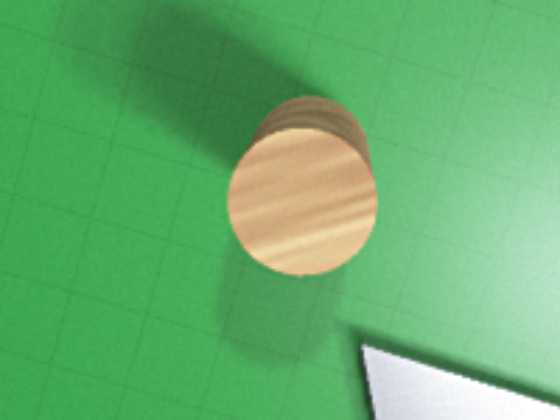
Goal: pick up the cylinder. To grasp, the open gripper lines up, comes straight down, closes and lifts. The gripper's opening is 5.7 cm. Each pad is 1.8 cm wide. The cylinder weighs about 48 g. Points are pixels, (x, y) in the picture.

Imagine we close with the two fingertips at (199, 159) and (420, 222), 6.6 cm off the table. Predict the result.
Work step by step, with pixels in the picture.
Way in: clear.
The fingers overlap it by 1.6 cm from their tips.
Width at the pads: 3.4 cm
Once gripped, the pads press on it head-on.
Weight: about 48 g
Center of mass: (306, 175), 0.1 cm horizontally from the middle of where it's gripped
The pads can hold that.
Answer: It's held firmly, and lifts cleanly.
